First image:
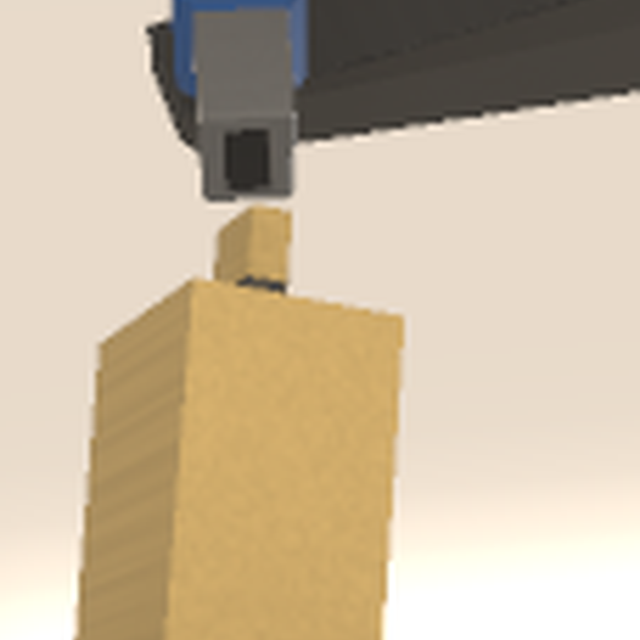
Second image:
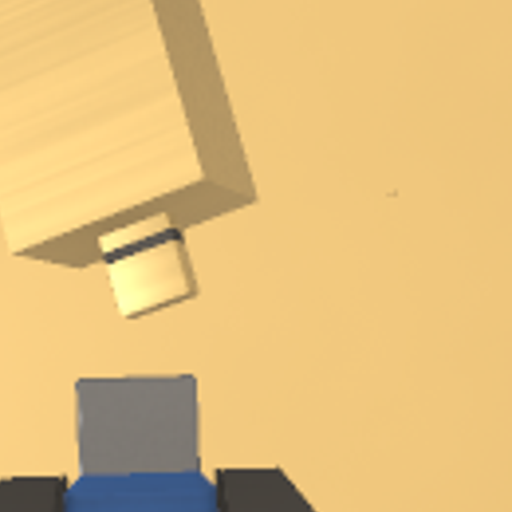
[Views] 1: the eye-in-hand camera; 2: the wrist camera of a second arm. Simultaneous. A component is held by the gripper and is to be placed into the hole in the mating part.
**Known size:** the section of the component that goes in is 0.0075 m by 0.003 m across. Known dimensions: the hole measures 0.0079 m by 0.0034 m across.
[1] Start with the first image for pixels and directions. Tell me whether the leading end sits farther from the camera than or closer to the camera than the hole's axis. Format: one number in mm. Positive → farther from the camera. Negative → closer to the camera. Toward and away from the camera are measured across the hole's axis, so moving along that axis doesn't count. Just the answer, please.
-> -2.6
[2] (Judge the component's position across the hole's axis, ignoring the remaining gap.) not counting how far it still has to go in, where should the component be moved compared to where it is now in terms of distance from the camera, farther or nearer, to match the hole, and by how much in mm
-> farther, 2.6 mm
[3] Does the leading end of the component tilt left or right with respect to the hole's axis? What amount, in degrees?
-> 8.0° right
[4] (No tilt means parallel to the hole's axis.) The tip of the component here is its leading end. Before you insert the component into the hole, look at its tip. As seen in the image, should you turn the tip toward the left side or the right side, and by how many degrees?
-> The left side, 8.0 degrees
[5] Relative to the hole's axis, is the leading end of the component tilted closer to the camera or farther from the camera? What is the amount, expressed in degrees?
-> 13.7° closer
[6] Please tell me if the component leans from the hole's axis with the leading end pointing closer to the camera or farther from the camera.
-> closer
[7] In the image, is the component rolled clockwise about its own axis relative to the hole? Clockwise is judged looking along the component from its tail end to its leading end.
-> yes
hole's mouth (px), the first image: [248, 160]
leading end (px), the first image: [254, 220]
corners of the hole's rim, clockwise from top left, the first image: [224, 131], [271, 128], [271, 188], [226, 191]
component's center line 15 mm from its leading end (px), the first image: [239, 424]
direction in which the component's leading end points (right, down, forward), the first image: [0.07, -0.99, 0.14]
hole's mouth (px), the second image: [136, 377]
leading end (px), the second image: [160, 306]
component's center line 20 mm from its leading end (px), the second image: [104, 112]
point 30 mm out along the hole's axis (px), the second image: [125, 64]
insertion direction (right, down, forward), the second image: [0.04, 1.00, 0.02]
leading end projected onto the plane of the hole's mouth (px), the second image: [163, 376]
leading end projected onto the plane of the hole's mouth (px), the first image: [248, 140]
